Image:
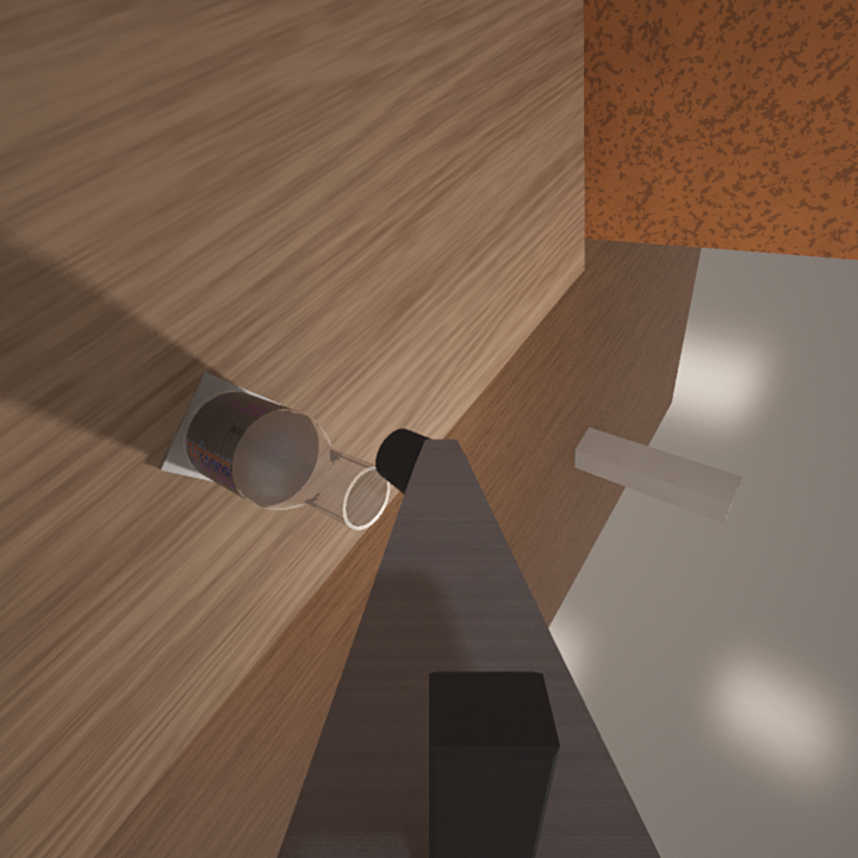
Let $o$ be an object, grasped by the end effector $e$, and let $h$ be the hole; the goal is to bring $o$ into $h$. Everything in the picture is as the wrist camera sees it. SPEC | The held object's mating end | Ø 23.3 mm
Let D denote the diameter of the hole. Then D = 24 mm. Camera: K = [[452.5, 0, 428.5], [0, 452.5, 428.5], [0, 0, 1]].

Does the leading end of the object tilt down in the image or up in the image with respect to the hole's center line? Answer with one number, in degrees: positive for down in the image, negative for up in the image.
-8.2

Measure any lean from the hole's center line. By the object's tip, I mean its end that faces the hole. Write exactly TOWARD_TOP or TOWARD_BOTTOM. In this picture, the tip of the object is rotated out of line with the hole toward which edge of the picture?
TOWARD_TOP

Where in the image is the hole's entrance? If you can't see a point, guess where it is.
[367, 498]

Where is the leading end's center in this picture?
[395, 453]

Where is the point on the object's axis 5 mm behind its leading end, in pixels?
[404, 458]

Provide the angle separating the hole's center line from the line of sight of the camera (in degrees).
52.3°

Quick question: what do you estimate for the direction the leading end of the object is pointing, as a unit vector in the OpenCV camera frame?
[-0.73, -0.37, 0.57]

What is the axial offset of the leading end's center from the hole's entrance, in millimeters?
8.3 mm

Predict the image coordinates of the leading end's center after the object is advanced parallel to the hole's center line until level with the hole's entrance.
[380, 447]

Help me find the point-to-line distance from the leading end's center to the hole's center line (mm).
21.3 mm
